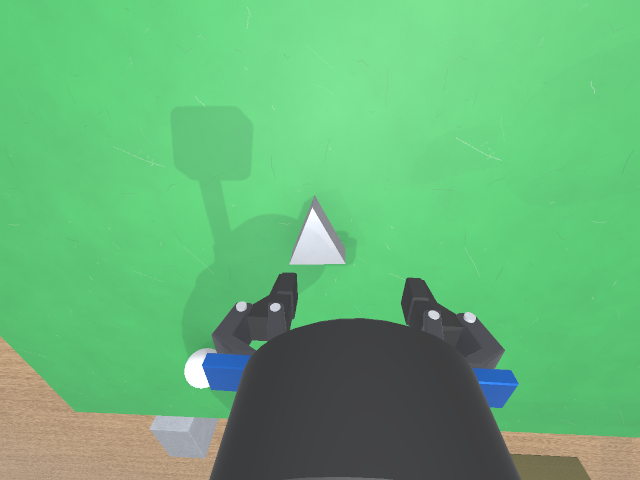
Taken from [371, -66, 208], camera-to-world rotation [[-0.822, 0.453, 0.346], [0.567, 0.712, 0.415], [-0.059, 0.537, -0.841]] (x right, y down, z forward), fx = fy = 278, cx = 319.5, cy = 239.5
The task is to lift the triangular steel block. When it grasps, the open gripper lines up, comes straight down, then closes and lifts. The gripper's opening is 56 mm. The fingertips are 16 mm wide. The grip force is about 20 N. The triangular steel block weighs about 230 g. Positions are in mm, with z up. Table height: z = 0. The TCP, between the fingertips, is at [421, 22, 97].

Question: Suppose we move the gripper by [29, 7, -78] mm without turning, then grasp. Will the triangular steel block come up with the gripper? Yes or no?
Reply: Yes

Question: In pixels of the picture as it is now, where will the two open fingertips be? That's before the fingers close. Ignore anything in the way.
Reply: [287, 241] and [355, 243]

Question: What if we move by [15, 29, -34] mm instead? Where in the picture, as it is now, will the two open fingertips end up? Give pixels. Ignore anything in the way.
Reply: [311, 288] and [392, 292]

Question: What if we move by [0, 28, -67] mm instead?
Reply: [330, 251] and [402, 253]
